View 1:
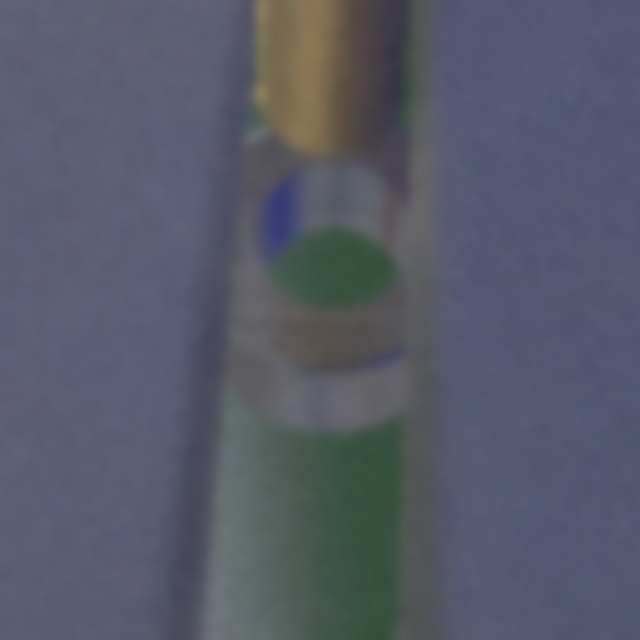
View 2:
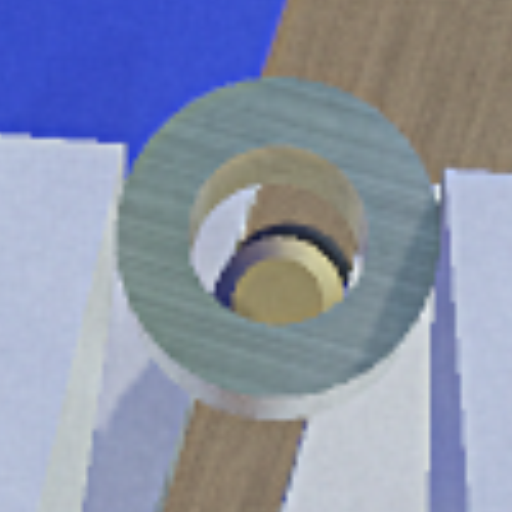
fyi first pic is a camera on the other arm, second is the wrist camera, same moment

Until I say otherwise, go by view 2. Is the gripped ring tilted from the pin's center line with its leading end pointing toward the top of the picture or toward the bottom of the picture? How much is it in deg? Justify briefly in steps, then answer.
Leading end at (275, 266)
10 mm back along its center line: (279, 222)
If it were straight, that would be at (271, 267)
The difference has a component of 45.2 px toward the top of the picture
At about 23.26 px/mm, that's 45.2 / 23.26 = 1.9 mm
Its tail end leans asin(1.9 / 10) = 11° that way, so its leading end points toward the bottom of the picture
=> down, 11°

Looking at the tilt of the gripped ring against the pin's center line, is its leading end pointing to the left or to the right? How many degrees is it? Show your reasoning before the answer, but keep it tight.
Leading end at (275, 266)
10 mm back along its center line: (279, 222)
If it were straight, that would be at (271, 267)
The difference has a component of 7.2 px to the right
At about 23.08 px/mm, that's 7.2 / 23.08 = 0.3 mm
Its tail end leans asin(0.3 / 10) = 2° that way, so its leading end points to the left
=> left, 2°

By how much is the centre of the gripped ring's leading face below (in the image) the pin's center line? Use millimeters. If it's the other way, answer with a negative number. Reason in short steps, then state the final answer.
Leading end at (275, 266), pin at (278, 303)
Gap along the axis ≈ 11.9 mm
Pushed straight on, it lands at (279, 265)
Its miss has a component of 37.6 px toward the top of the picture
Scale that way ≈ 19.34 px/mm
Offset = 37.6 / 19.34 = 1.9 mm
=> -1.9
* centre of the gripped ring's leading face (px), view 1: (332, 234)
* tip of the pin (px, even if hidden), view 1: (330, 112)
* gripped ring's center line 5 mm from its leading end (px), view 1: (332, 276)
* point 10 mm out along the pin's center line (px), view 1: (323, 241)
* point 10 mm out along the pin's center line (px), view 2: (274, 307)
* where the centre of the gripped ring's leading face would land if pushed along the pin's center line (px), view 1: (341, 82)
